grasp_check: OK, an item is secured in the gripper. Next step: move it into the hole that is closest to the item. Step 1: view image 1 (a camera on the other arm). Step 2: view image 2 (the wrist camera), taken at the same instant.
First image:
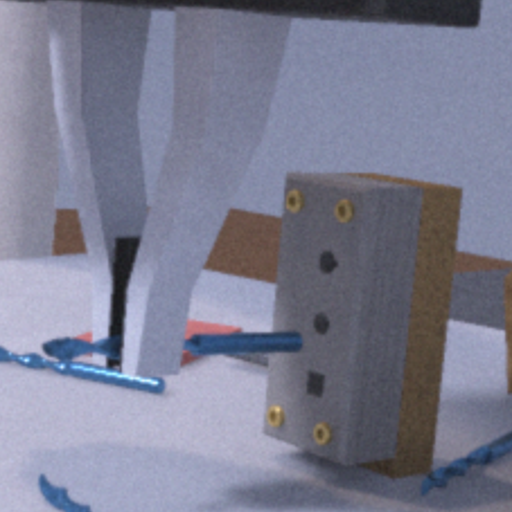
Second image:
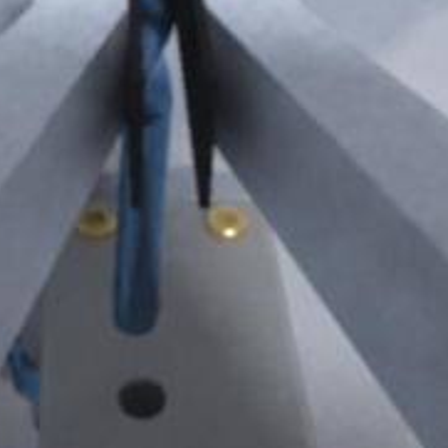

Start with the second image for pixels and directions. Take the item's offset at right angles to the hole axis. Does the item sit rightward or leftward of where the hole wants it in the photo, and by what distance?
Leftward, 0.9 mm
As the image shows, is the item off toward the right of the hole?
No
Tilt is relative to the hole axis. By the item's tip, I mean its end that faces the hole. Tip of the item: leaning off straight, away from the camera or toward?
Away
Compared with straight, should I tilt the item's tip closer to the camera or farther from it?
Closer to the camera.
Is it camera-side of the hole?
No.
